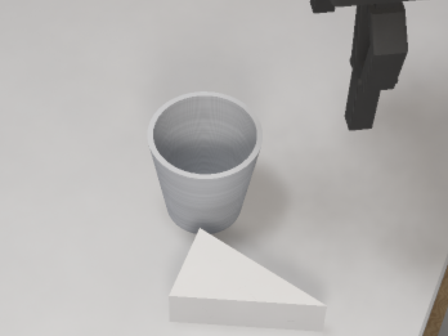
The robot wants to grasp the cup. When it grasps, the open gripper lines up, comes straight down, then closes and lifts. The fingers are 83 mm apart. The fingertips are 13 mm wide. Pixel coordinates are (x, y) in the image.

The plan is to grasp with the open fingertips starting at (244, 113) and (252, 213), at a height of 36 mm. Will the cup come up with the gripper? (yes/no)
no
